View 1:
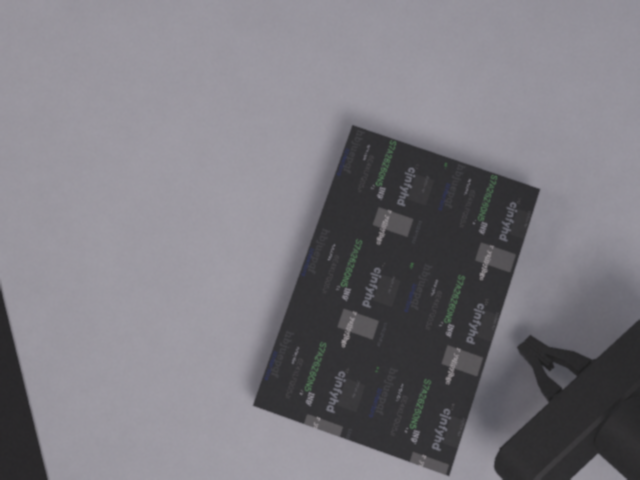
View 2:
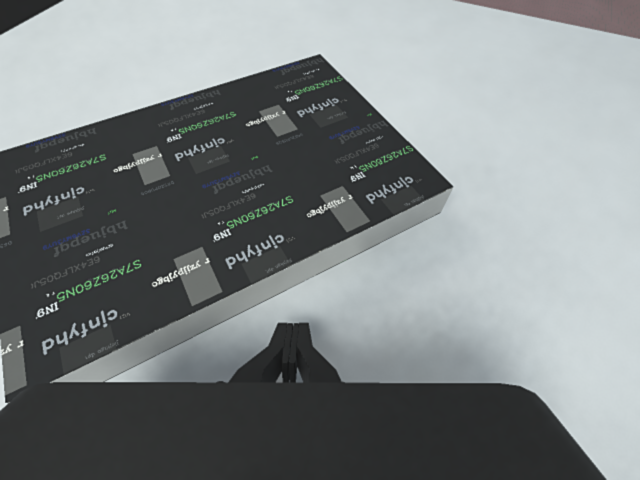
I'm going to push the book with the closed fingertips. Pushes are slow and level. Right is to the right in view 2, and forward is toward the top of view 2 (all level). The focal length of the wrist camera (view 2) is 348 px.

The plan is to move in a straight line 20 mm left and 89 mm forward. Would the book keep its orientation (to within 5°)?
No.
